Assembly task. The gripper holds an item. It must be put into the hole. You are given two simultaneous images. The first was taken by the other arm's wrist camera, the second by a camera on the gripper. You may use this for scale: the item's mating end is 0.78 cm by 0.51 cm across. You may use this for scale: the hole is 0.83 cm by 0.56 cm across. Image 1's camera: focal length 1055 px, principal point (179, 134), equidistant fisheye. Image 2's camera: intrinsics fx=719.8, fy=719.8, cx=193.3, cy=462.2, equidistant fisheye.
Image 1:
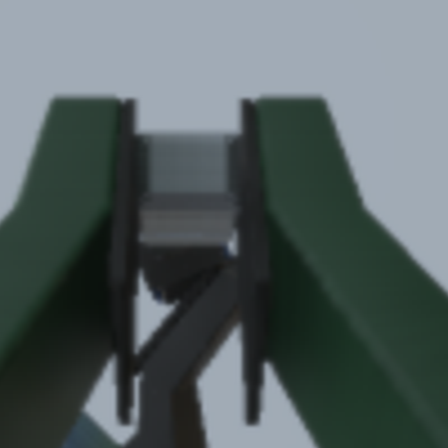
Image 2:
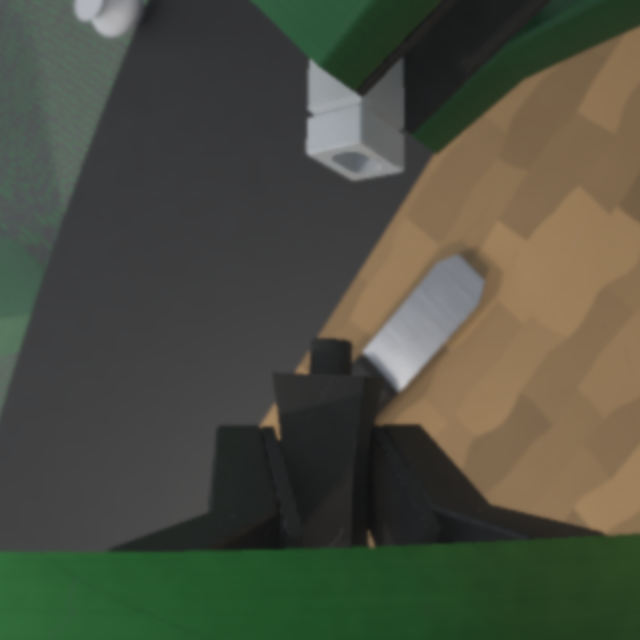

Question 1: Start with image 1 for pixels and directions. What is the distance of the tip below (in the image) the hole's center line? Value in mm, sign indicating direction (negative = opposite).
-1.4
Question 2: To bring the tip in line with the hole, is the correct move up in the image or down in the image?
Down
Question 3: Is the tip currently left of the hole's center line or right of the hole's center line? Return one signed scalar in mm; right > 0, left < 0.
-2.6
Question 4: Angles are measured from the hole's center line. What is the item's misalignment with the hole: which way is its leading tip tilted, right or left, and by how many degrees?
Left, 5 degrees
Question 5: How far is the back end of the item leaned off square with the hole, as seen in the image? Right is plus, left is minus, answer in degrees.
5°
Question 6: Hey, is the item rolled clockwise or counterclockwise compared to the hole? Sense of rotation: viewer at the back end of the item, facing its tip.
Clockwise
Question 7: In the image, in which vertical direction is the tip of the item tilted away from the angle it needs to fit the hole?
Down
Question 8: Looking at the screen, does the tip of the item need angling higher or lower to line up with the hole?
Higher
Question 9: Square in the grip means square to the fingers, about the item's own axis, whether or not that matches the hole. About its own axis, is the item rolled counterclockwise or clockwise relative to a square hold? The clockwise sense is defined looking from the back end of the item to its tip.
Counterclockwise
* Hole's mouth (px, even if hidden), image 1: (186, 210)
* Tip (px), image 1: (169, 237)
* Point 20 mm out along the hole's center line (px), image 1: (186, 236)
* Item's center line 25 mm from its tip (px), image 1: (183, 256)
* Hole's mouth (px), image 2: (356, 162)
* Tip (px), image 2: (332, 339)
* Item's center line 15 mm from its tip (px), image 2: (327, 446)
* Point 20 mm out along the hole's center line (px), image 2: (352, 290)
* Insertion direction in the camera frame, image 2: [0.07, -1.00, -0.03]
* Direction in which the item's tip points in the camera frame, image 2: [0.03, -0.99, -0.12]
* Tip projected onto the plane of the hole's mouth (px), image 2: (339, 158)
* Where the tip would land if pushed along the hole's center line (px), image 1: (168, 200)
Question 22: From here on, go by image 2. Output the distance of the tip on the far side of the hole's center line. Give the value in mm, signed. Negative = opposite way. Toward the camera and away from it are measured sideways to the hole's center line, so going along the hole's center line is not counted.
-1.4
